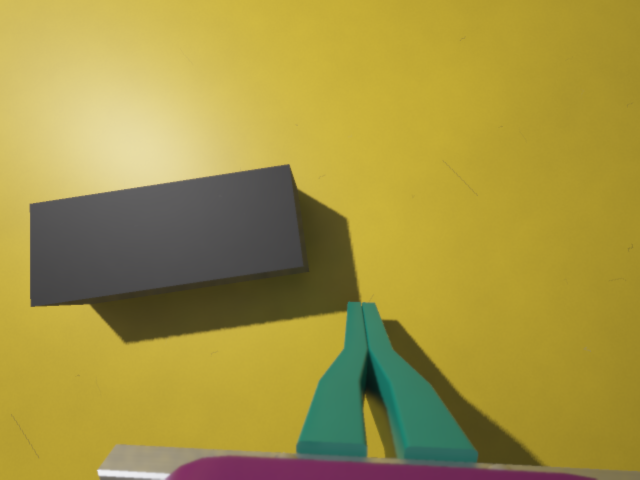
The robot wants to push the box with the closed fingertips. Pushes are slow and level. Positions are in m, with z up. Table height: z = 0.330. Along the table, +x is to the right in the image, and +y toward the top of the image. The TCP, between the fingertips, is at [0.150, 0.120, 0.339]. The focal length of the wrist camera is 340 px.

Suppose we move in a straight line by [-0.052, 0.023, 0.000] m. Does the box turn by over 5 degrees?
Yes
